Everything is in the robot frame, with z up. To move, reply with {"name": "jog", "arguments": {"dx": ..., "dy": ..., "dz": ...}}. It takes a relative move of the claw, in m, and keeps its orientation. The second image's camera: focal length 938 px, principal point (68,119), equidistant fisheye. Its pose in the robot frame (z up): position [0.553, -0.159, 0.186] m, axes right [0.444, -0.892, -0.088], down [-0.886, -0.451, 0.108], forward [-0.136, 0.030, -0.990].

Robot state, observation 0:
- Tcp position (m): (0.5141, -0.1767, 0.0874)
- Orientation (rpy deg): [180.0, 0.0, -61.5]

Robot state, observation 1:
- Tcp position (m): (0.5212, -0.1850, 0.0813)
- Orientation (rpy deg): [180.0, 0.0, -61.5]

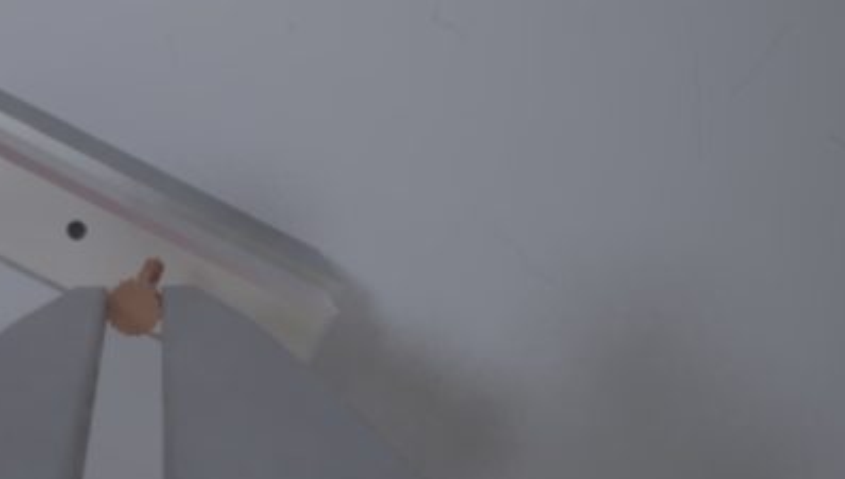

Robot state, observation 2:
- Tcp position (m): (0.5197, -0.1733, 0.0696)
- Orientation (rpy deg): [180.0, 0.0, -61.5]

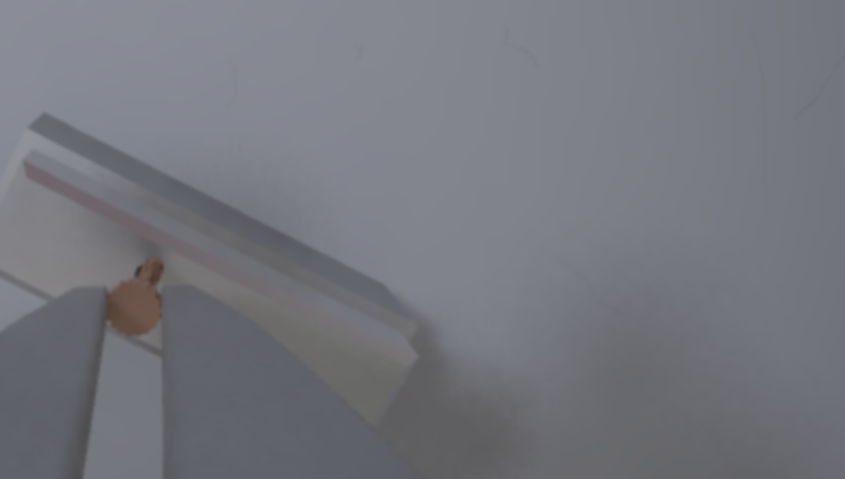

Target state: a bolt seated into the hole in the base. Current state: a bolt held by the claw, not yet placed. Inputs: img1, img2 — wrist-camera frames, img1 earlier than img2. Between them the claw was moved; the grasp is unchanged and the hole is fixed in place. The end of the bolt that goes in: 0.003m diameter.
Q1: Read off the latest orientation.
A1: [180.0, 0.0, -61.5]
